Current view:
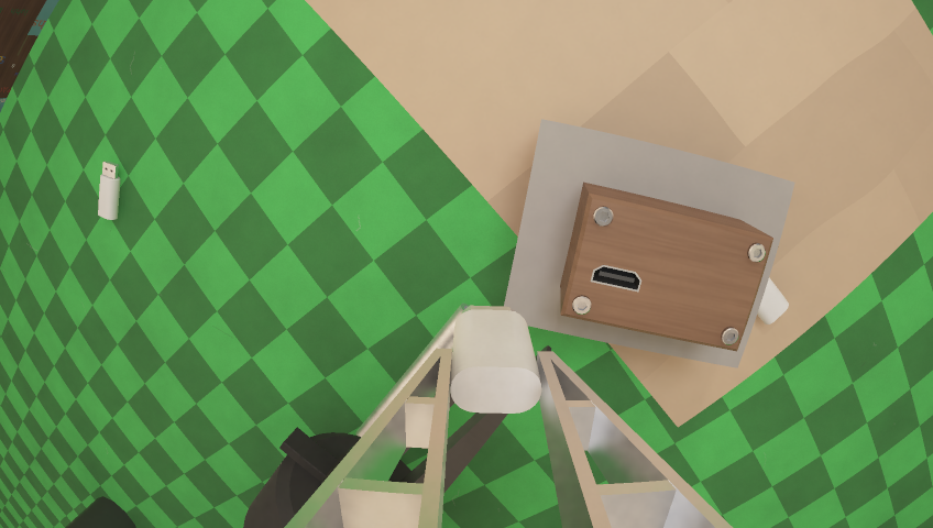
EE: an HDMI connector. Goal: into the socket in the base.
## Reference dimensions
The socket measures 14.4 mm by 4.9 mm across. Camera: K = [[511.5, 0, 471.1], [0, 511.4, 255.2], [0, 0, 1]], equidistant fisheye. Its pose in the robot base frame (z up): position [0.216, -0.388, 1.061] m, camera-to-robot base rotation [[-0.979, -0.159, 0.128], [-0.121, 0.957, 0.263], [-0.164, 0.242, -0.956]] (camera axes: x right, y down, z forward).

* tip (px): (489, 314)
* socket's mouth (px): (617, 277)
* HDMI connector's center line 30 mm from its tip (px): (494, 373)
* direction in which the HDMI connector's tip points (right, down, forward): [0.00, -0.27, 0.96]
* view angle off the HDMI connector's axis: 23°
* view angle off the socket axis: 18°
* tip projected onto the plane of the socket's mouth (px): (503, 277)
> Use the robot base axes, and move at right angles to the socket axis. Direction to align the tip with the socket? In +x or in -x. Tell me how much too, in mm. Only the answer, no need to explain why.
-x, 34 mm
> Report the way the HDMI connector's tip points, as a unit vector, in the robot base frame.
[0.17, -0.01, -0.99]
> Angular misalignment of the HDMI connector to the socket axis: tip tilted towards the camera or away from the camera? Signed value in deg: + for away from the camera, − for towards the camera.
-2
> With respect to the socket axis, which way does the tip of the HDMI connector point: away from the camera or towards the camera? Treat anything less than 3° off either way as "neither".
neither
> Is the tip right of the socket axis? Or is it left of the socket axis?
left
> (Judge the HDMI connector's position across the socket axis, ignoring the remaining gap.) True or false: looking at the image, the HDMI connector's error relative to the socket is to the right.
False
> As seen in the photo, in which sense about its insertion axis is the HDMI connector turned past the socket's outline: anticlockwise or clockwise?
anticlockwise
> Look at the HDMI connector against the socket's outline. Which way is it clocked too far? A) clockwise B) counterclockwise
B
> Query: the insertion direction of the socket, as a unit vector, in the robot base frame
[0.00, 0.00, -1.00]
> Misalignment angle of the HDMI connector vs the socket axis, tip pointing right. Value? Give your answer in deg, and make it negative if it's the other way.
-9
